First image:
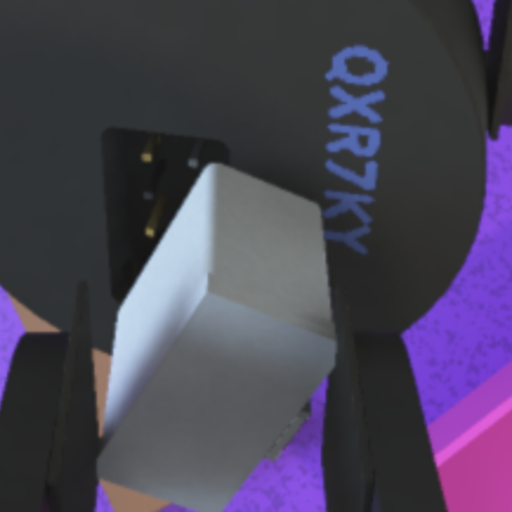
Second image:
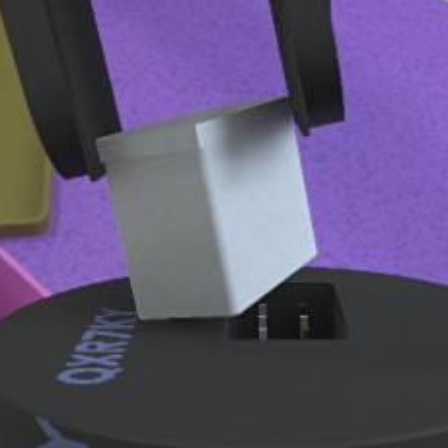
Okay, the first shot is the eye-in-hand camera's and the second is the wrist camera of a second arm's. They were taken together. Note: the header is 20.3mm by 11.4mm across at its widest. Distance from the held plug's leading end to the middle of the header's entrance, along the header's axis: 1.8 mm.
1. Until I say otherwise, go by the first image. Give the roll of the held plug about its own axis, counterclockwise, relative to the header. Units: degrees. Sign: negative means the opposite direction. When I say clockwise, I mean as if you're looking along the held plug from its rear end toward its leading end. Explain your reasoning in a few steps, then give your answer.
Across its leading end, its midline runs from x=160, y=240 to x=270, y=283
Matched to the header, that would run from x=154, y=261 to x=277, y=263
So it's rolled about 26° clockwise
So: -26
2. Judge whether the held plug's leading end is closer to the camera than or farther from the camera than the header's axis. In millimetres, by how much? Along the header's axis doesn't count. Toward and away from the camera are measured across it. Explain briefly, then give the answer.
The first image: leading end at x=216, y=262, header at x=167, y=227
The second image: leading end at x=234, y=286, header at x=283, y=308
Let g be the gap along the axis, d the offset away from the first image's camera, and s the offset to the right in the first image
s ≈ 5.2 mm
In the first image it looks 1.3 mm out along the axis: 0.66 g + 0.75 d - 0.03 s = 1.3
In the second image it looks 2.2 mm out along the axis: 0.96 g + 0.27 d + 0.07 s = 2.2
Solving: g = 1.8 mm, d = 0.3 mm
So: 0.3 mm farther
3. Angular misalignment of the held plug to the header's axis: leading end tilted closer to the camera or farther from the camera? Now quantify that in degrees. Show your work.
Leading end at x=216, y=262
10 mm back along its center line: x=214, y=344
If it were straight, that would be at x=190, y=342
The difference has a component of 5.0 px closer to the camera
At about 8.81 px/mm, that's 5.0 / 8.81 = 0.6 mm
Its rear end leans asin(0.6 / 10) = 3° that way, so its leading end points farther from the camera
So: 3° farther
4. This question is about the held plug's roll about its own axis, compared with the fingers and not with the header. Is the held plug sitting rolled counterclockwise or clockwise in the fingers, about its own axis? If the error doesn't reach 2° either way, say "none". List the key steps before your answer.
Across its leading end, its midline runs from x=160, y=240 to x=270, y=283
Square in the fingers, that would run from x=154, y=261 to x=277, y=263
So it's rolled about 26° clockwise
So: clockwise
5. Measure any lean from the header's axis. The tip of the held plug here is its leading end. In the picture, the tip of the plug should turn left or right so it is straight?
right
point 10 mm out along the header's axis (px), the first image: x=137, y=303
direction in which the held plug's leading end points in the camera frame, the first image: [0.00, -0.53, 0.85]
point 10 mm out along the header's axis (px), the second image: x=284, y=208
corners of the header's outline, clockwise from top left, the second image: x=229, y=282, x=332, y=282, x=352, y=339, x=222, y=340
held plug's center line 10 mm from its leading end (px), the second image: x=214, y=188
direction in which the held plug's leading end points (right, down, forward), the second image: [0.18, 0.96, 0.20]
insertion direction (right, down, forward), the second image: [-0.01, 0.98, 0.19]
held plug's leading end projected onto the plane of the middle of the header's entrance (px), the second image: x=234, y=303
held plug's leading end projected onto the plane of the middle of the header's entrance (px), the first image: x=220, y=249
